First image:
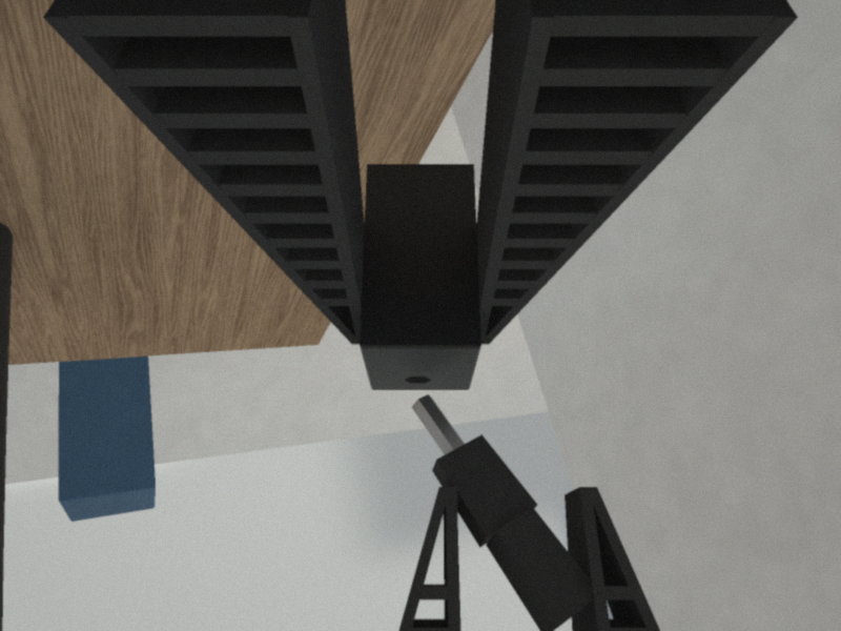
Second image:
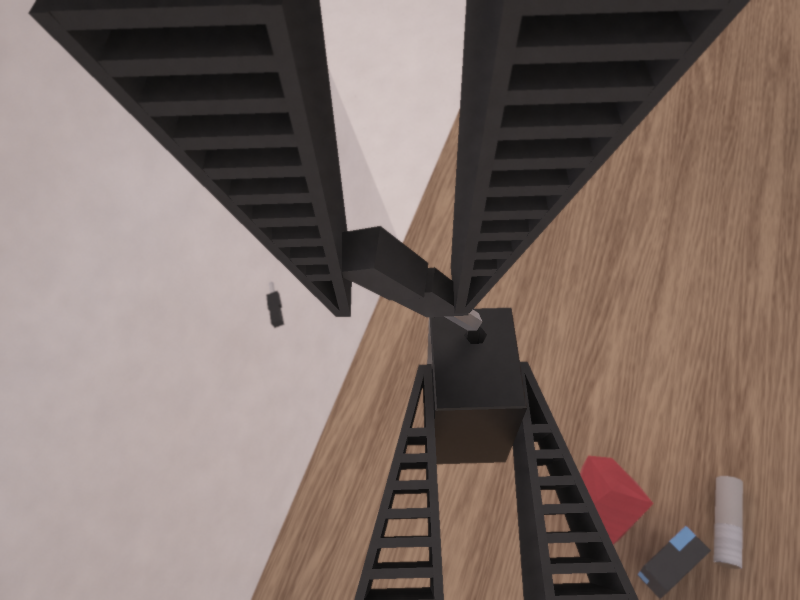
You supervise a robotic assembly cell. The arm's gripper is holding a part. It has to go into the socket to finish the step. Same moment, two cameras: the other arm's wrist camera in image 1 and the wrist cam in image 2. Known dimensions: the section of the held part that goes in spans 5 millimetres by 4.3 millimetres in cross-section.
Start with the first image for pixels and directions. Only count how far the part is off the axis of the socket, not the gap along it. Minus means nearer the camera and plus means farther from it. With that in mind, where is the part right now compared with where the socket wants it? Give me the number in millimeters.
+1.1 mm
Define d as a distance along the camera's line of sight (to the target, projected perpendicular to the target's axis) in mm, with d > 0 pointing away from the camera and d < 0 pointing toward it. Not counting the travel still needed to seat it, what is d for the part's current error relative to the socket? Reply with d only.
1.1
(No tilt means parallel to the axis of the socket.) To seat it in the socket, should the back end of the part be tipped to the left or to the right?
left
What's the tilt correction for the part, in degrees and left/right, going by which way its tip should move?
33° right
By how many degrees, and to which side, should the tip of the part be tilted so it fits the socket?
33° to the right
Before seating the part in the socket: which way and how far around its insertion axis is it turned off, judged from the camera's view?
clockwise 14°
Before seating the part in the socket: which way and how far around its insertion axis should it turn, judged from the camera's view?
counterclockwise 14°
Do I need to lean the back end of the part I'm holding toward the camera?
No.
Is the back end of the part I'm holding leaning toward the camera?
Yes.
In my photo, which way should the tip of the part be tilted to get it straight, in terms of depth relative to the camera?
Toward the camera
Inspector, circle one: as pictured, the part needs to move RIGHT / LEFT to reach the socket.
Left
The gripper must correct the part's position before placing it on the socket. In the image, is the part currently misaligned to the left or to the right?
To the right
